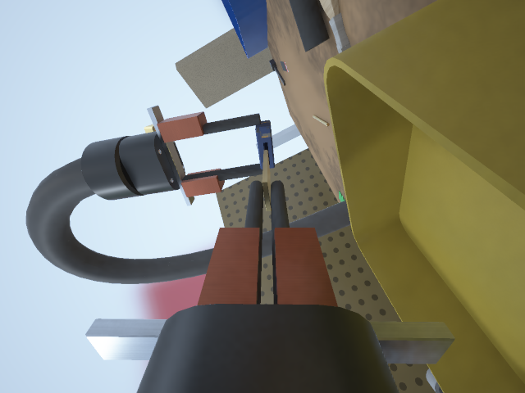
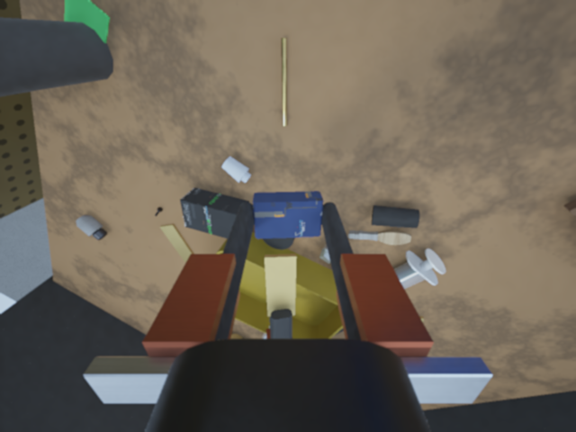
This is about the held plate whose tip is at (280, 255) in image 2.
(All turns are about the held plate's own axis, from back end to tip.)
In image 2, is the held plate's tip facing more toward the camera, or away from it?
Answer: Toward

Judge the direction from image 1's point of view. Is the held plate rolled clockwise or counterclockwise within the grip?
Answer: Counterclockwise

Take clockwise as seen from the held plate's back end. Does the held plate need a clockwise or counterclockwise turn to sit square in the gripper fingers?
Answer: Clockwise

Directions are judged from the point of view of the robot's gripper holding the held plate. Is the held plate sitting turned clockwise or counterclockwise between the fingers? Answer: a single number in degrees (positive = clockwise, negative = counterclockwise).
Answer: -6
